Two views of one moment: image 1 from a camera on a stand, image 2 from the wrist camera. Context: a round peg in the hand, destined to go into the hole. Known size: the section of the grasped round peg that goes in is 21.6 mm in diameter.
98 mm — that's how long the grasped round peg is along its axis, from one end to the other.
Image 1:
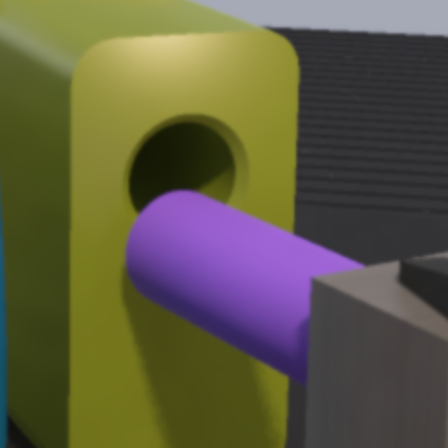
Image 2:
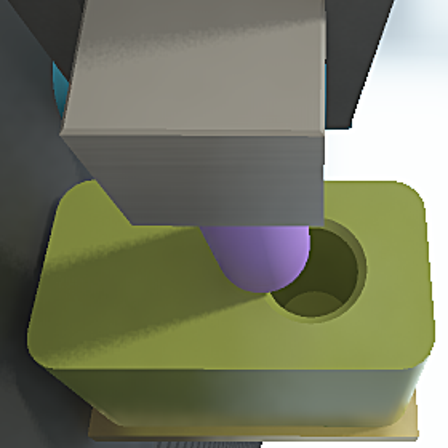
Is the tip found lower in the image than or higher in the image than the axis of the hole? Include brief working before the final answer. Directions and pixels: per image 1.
Tip at x=171, y=244, hole at x=186, y=181
Gap along the axis ≈ 2.4 mm
Pushed straight in, it lands at x=166, y=241
Its miss has a component of 57.3 px toward the bottom of the picture
Scale that way ≈ 5.15 px/mm
Offset = 57.3 / 5.15 = 11.1 mm
So: Lower
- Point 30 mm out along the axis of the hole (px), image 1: x=256, y=223
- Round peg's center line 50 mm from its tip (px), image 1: x=327, y=322
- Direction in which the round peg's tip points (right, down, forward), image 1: [-0.55, -0.19, 0.82]
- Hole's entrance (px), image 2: x=311, y=267
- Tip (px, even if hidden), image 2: x=263, y=247
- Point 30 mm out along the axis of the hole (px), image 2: x=309, y=212
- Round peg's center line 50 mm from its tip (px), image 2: x=243, y=171
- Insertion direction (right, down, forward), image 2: [-0.01, 0.58, 0.82]
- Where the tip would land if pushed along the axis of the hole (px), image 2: x=264, y=251
